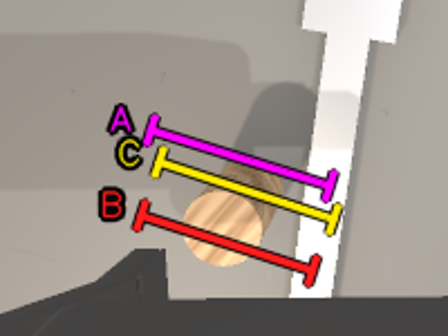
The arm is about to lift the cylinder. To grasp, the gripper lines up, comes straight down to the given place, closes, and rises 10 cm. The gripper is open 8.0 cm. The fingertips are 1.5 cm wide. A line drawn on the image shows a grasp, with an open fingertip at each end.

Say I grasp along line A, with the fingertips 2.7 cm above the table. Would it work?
No
